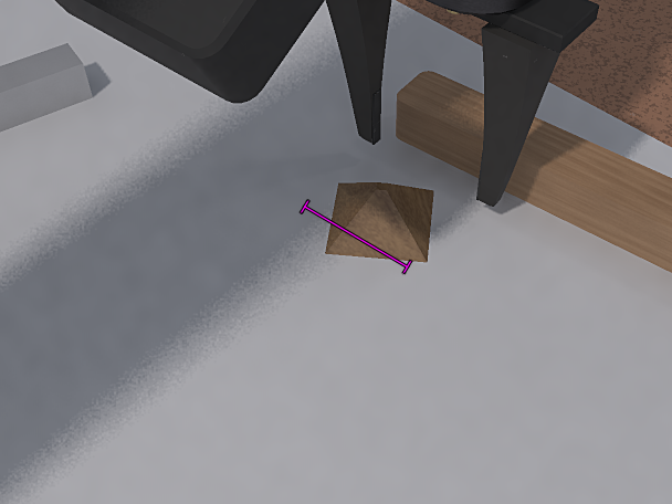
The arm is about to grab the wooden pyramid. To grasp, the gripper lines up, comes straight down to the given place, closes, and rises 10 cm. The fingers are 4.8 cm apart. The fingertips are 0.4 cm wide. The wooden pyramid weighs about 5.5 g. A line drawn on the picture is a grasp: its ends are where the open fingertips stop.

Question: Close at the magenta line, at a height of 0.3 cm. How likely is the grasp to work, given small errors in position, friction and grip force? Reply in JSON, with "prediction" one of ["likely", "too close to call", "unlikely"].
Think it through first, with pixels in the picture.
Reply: Open fingertips: [304, 206] and [407, 266]
Way in: clear.
The fingers overlap it by 0.8 cm from their tips.
They meet a corner or a slope.
That's too steep for friction to hold.
Answer: {"prediction": "unlikely"}
